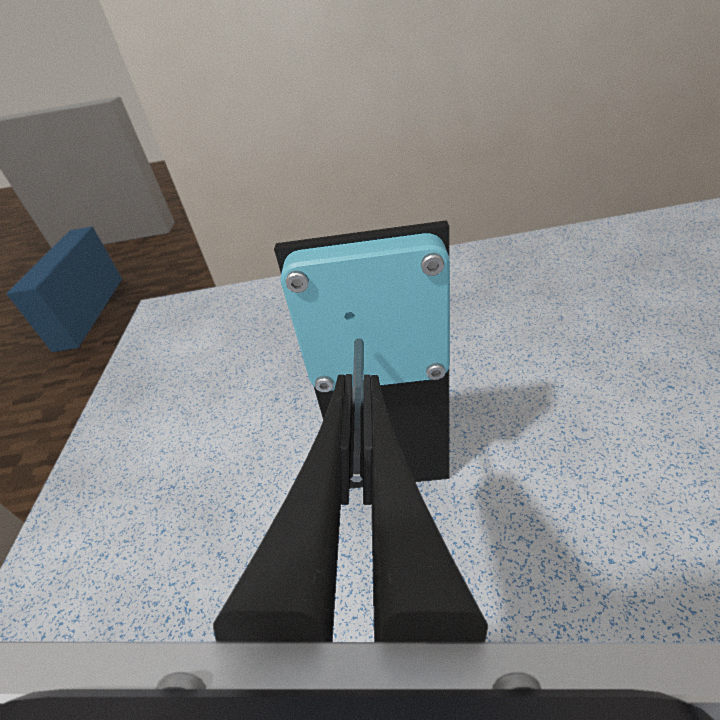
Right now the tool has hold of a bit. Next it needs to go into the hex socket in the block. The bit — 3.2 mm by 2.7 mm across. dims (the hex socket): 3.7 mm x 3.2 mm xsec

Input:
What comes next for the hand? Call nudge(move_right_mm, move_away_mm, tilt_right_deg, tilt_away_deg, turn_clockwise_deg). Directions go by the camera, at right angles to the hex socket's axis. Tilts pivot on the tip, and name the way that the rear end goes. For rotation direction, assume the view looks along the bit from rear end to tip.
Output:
nudge(-3.0, -7.2, 2, 1, -8)
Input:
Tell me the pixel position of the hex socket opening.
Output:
[349, 316]
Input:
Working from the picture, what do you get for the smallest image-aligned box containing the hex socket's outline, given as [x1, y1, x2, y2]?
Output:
[344, 311, 355, 320]
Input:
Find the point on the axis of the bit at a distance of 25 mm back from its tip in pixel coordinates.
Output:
[358, 393]
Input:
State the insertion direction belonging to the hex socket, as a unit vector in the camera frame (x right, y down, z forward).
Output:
[-0.03, -0.65, 0.76]
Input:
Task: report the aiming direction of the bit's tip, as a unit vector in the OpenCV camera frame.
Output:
[0.00, -0.63, 0.78]
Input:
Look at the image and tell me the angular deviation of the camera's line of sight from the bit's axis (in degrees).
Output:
36
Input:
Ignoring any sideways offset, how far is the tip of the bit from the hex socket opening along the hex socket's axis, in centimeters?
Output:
0.41 cm
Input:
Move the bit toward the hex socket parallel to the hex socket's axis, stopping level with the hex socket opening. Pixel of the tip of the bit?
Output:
[358, 333]
